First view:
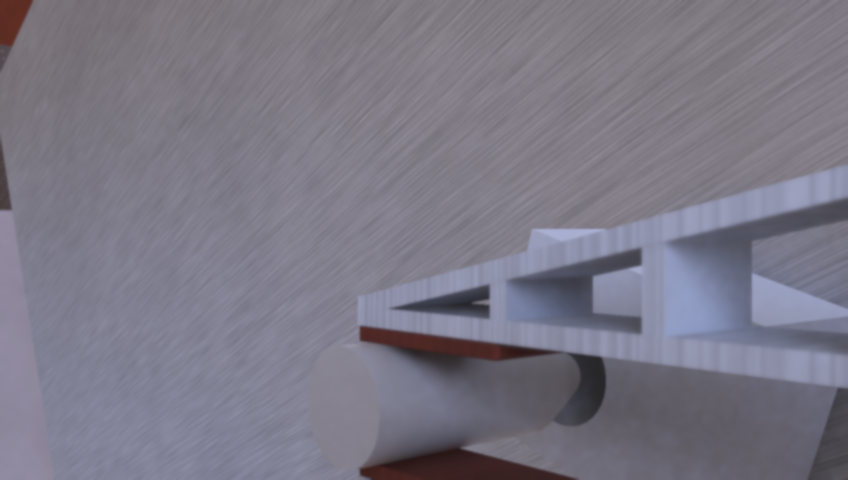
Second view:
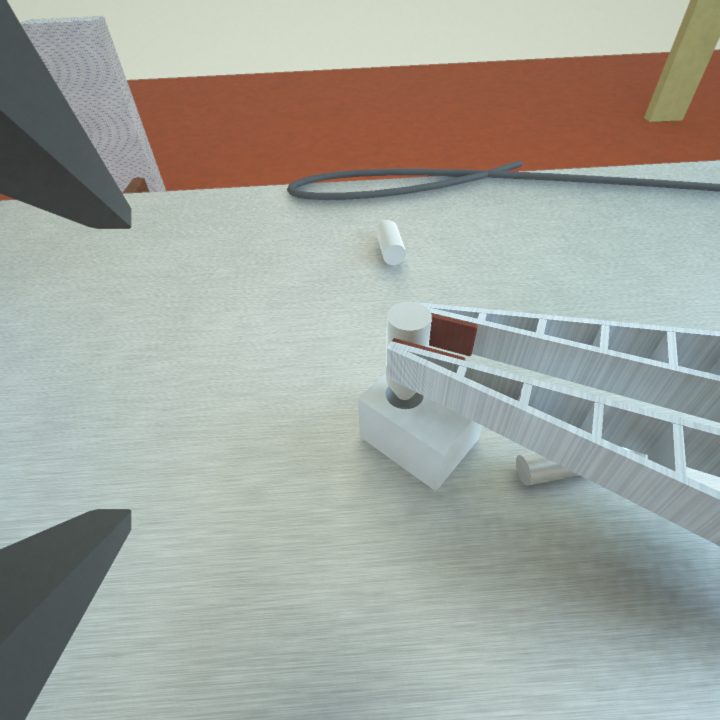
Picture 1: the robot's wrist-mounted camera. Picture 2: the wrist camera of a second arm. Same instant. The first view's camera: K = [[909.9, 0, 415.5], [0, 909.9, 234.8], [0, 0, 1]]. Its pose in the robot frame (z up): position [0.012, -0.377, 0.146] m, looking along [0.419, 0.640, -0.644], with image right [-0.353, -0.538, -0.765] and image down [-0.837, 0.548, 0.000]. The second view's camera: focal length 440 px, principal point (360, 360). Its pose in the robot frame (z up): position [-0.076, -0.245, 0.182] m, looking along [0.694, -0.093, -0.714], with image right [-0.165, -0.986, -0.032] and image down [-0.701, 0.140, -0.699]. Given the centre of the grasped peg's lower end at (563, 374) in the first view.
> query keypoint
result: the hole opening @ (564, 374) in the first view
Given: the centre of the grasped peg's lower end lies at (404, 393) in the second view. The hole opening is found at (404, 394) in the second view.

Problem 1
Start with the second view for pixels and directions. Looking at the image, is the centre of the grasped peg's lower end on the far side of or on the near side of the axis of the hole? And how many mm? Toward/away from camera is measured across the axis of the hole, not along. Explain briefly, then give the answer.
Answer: The second view: tip at (404, 393), hole at (404, 394)
The first view: tip at (563, 374), hole at (564, 374)
Let g be the gap along the axis, d the offset away from the second view's camera, and s the offset to the right in the second view
s ≈ -0.1 mm
In the second view it looks 0.1 mm out along the axis: 0.64 g + 0.77 d = 0.1
In the first view it looks -0.1 mm across the axis (down is positive): -1.0 d - 0.07 s = -0.1
Solving: g = 0.0 mm, d = 0.1 mm
Answer: far side, 0.1 mm
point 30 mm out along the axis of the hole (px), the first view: (428, 395)
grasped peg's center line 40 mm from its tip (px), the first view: (372, 402)
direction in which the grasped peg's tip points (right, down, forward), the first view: [0.77, 0.00, 0.64]
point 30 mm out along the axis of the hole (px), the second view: (407, 345)
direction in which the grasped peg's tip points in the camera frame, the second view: [0.03, 0.70, 0.71]
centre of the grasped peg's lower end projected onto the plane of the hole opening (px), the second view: (404, 393)
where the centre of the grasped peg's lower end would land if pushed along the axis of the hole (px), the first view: (564, 374)
